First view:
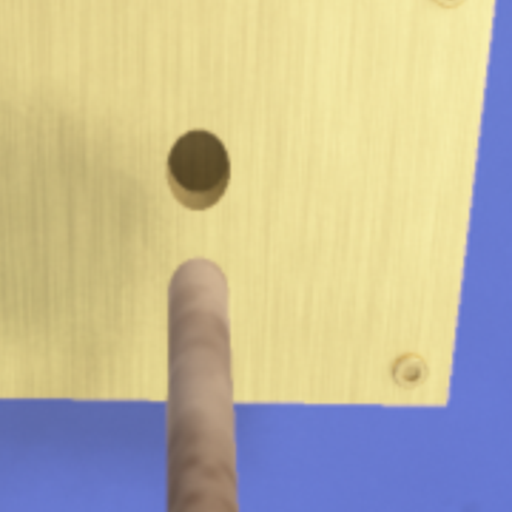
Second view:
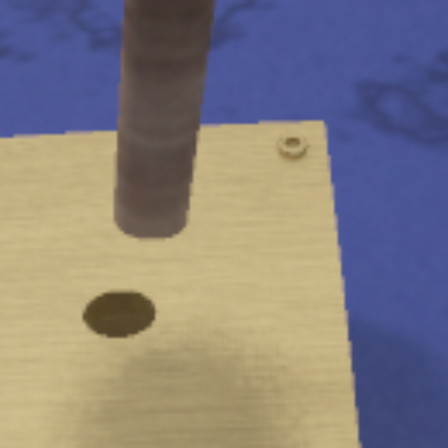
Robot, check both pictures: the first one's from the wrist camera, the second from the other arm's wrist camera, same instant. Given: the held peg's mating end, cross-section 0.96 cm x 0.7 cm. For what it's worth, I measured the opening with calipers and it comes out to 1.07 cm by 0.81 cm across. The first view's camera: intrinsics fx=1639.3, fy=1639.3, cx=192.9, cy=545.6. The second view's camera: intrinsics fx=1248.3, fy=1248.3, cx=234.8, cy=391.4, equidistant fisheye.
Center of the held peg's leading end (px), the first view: [198, 293]
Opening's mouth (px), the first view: [198, 170]
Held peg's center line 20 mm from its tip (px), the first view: [200, 393]
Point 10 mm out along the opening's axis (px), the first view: [198, 200]
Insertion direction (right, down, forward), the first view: [0.00, -0.55, 0.83]
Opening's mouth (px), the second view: [119, 313]
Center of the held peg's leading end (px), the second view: [150, 218]
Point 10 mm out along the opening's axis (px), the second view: [112, 276]
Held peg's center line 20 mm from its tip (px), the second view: [159, 116]
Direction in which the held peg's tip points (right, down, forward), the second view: [-0.11, 0.48, 0.87]
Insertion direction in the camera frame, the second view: [0.01, 0.46, 0.89]
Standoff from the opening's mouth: 23.1 mm
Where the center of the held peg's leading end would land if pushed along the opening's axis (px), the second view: [161, 311]
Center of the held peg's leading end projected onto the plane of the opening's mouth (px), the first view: [198, 217]
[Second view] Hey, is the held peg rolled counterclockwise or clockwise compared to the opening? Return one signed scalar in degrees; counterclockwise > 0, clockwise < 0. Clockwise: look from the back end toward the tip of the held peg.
-0.7
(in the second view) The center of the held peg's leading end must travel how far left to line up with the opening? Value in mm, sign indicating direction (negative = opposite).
+6.1
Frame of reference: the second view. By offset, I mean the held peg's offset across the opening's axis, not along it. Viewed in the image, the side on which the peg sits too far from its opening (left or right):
Right
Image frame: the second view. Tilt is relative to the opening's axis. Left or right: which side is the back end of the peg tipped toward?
Right
